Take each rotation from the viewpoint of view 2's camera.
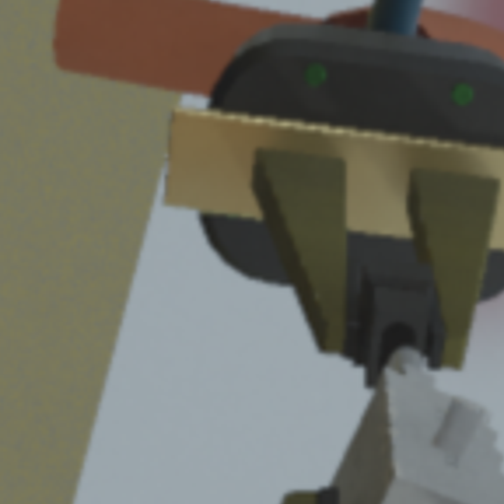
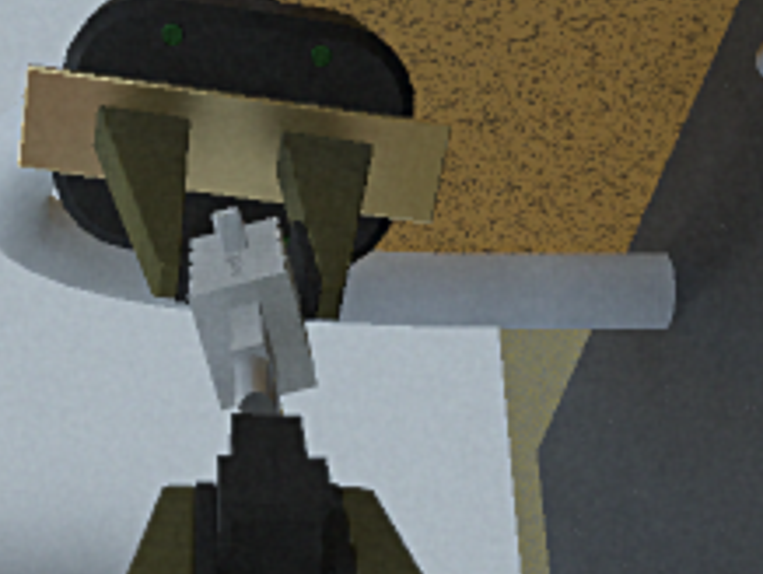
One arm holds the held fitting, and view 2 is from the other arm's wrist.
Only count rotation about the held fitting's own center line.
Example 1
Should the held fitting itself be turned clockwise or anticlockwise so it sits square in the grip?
clockwise
